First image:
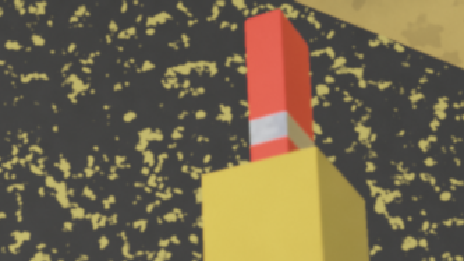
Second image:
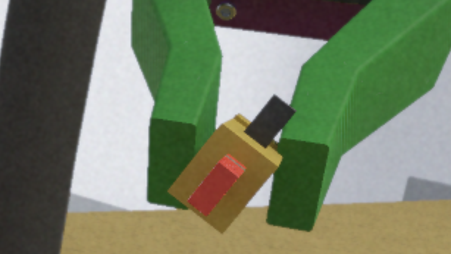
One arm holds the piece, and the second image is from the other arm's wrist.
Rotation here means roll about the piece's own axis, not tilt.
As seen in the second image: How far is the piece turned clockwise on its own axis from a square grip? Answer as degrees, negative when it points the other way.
28
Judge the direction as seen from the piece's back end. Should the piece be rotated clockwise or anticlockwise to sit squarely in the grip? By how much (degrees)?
Clockwise, 28°
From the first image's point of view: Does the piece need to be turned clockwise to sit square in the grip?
Yes
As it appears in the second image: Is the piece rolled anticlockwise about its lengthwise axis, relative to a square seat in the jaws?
No
